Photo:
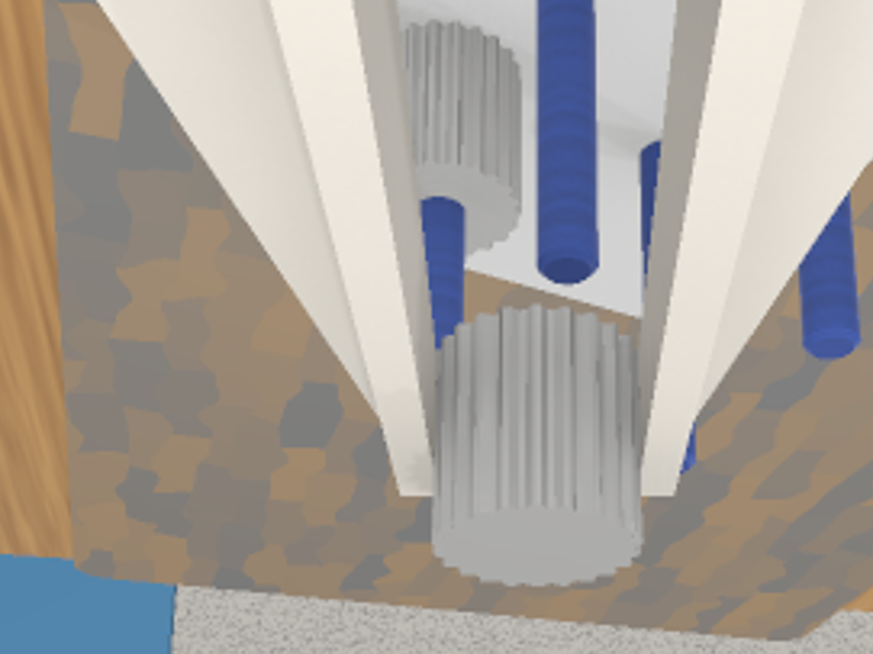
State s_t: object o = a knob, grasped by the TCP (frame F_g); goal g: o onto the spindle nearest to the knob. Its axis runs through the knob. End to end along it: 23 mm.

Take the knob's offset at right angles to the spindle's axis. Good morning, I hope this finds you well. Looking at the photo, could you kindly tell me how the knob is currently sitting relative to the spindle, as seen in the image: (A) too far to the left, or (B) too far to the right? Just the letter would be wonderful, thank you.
A
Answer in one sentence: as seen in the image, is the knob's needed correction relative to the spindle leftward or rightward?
Its needed correction is rightward.
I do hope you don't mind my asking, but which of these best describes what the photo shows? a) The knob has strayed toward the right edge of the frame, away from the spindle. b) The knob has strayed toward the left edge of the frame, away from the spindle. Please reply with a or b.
b
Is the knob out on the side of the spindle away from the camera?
Yes
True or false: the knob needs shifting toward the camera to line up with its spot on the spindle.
True
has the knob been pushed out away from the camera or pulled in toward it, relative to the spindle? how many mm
pushed out away from the camera, 2 mm
